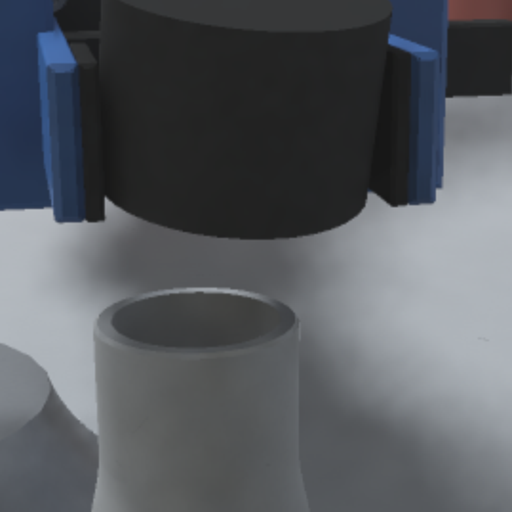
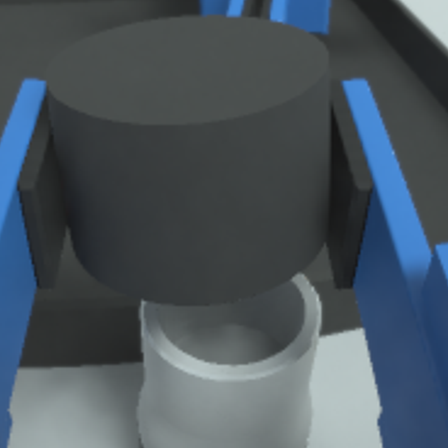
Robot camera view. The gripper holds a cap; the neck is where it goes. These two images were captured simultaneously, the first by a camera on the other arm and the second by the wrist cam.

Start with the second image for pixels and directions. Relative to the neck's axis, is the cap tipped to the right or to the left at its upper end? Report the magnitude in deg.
5 degrees left
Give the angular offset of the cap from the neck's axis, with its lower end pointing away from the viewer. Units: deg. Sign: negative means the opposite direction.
-8
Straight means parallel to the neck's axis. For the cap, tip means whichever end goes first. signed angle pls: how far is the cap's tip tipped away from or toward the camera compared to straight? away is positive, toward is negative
-8°
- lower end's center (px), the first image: (230, 185)
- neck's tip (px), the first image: (196, 318)
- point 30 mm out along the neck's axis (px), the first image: (190, 40)
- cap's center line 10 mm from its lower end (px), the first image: (238, 94)
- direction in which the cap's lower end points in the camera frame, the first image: [-0.09, 0.89, 0.44]
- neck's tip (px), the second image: (231, 307)
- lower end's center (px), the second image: (199, 224)
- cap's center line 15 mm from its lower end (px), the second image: (190, 109)
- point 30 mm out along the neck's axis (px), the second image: (240, 118)
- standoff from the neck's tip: 15 mm
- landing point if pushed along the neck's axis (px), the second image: (199, 306)
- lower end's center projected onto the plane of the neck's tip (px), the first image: (232, 316)
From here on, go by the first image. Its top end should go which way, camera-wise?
Away from the camera.
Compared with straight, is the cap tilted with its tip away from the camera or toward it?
It's tilted with its tip away from the camera.
